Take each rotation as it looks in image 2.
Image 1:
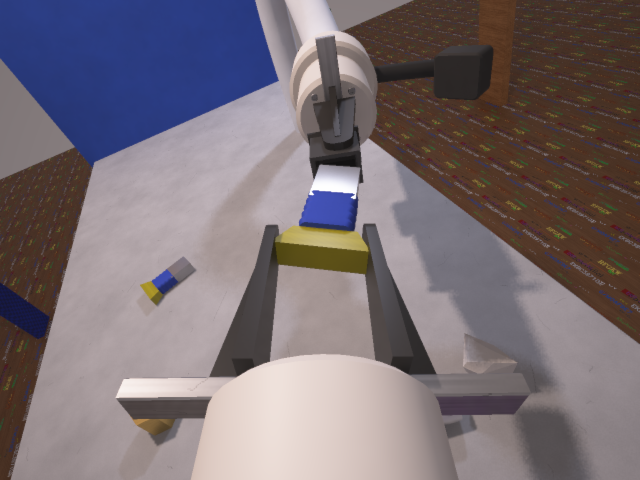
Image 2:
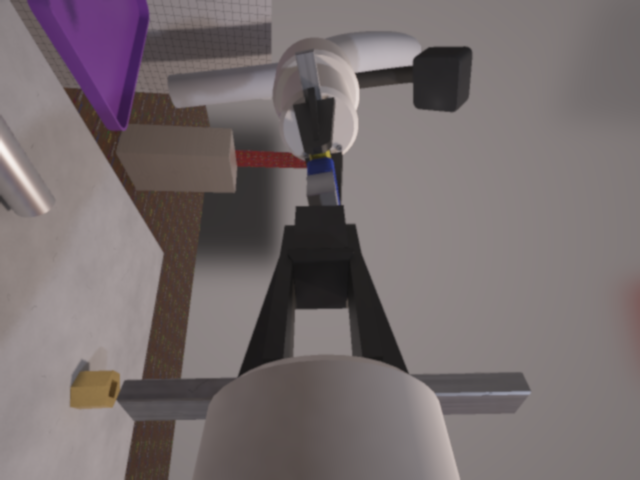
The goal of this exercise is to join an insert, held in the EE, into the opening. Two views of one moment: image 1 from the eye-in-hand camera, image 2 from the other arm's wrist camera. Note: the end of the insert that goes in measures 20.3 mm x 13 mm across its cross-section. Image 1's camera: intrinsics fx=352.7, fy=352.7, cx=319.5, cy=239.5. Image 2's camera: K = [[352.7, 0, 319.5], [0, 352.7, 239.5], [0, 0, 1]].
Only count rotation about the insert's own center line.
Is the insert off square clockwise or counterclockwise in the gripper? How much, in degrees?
0 degrees
